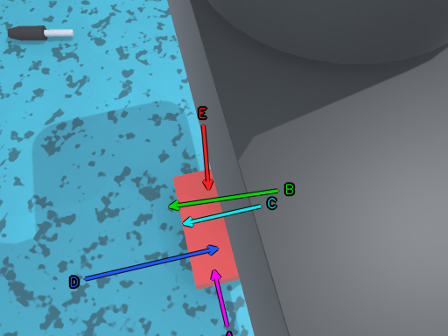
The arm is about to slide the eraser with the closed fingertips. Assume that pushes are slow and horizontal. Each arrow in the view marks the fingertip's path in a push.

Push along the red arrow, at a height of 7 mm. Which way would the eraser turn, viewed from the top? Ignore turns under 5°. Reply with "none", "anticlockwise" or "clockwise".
none
